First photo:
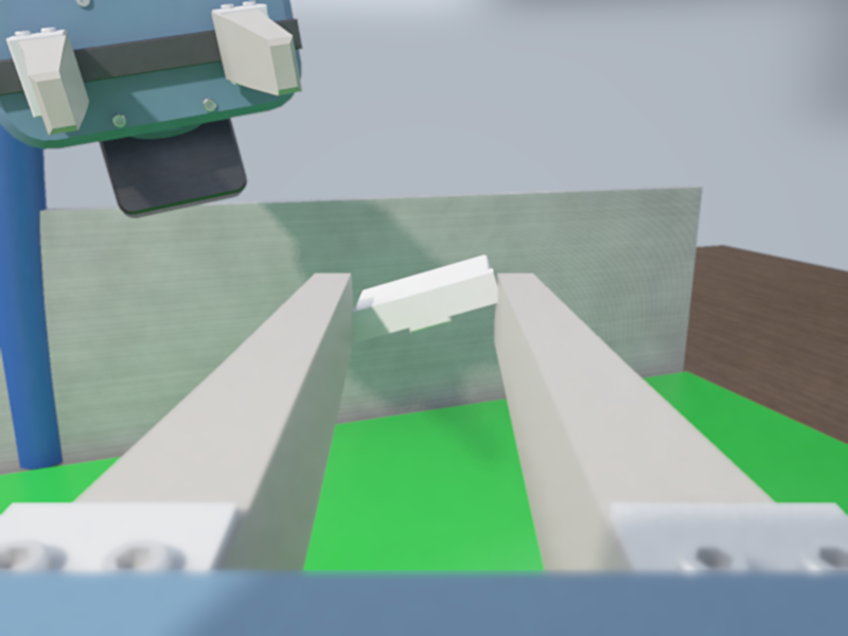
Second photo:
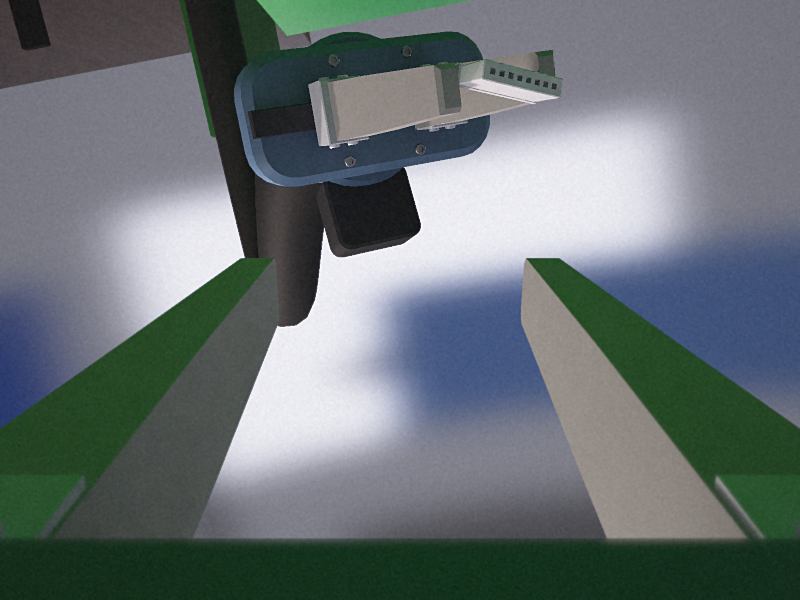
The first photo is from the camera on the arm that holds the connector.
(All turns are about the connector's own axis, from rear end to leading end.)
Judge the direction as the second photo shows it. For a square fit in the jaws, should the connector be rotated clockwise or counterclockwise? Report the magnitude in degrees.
Counterclockwise, 18°
